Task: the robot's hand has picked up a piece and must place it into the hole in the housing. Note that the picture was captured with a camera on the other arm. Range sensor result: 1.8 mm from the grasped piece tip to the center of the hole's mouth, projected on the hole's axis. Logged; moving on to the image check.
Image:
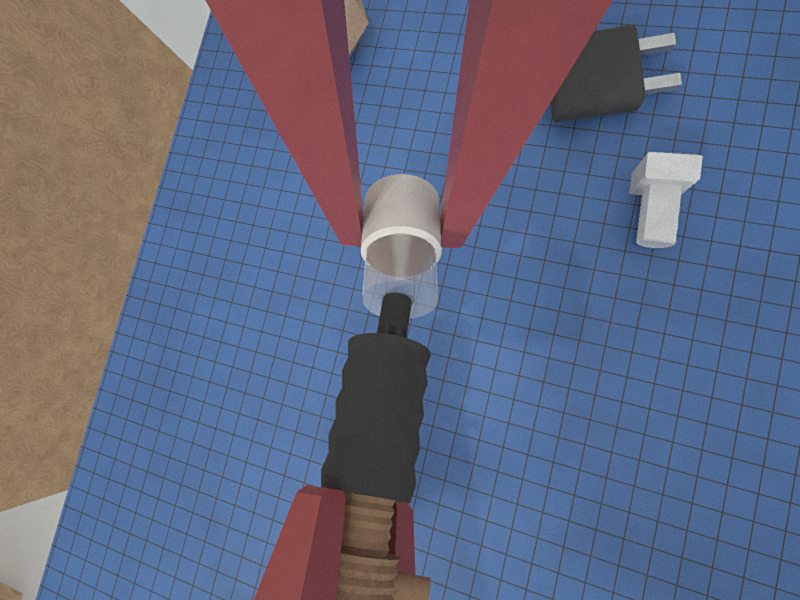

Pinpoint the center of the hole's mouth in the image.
(400, 301)

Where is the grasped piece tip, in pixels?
(397, 299)

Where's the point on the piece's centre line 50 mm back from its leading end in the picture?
(364, 504)

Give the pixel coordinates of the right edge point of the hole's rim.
(414, 301)

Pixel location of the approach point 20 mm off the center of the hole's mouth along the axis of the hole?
(398, 368)

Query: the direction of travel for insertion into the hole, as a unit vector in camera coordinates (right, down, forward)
[0.02, -0.86, 0.51]

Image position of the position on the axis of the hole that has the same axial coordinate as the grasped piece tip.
(399, 306)

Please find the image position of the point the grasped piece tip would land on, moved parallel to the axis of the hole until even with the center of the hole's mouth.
(397, 293)

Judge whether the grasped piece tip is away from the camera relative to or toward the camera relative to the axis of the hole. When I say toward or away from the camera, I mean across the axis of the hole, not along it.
toward

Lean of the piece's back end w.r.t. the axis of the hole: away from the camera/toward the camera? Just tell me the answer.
away

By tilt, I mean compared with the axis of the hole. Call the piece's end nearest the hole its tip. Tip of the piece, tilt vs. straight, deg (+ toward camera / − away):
4.2°

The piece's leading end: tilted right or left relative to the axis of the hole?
right

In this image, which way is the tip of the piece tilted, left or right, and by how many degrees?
Right, 6.9 degrees

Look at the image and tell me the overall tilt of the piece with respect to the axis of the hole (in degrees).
8.1°
